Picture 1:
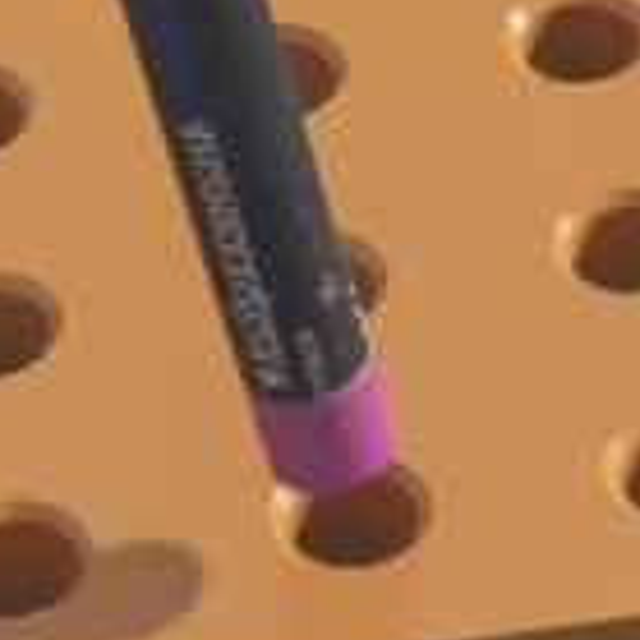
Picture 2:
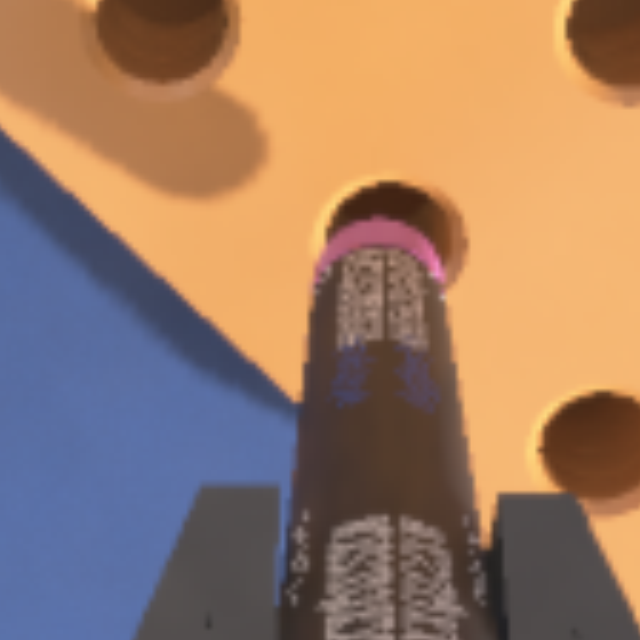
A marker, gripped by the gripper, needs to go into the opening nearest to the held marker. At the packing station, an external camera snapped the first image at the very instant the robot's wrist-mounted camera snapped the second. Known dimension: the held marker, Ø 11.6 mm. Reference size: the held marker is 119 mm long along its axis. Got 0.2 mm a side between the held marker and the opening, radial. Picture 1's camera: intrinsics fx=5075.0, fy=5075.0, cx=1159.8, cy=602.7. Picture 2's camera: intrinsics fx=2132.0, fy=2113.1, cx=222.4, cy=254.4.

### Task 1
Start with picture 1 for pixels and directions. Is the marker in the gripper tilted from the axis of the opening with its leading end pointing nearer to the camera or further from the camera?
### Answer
Nearer

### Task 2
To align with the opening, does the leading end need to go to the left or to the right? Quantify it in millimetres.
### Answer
Right, 1.0 mm

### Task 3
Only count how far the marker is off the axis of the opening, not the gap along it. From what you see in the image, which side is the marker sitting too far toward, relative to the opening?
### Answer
The left

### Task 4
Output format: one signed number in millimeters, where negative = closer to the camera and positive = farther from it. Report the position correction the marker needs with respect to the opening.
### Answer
1.1

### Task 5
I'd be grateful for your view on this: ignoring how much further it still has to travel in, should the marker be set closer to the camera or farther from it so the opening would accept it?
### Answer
farther

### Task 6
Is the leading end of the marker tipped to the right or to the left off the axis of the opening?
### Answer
Right

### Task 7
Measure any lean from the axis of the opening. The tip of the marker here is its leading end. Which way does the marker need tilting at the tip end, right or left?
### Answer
Left
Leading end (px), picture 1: (334, 456)
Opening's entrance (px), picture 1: (351, 511)
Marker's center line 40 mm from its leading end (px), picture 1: (227, 110)
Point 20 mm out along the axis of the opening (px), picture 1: (334, 353)
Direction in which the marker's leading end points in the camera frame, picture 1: [0.11, 0.70, 0.70]
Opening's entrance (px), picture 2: (389, 246)
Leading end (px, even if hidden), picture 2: (377, 279)
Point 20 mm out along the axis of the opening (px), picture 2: (401, 329)
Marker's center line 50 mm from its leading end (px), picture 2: (381, 447)
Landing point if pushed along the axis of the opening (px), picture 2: (373, 246)
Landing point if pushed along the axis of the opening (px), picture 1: (341, 521)

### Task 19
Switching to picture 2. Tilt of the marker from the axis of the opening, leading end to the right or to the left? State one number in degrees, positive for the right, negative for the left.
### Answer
1

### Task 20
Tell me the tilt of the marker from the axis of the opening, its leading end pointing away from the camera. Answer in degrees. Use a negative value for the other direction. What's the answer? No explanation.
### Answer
9

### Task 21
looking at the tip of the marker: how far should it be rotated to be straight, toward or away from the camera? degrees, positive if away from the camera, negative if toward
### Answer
-9°
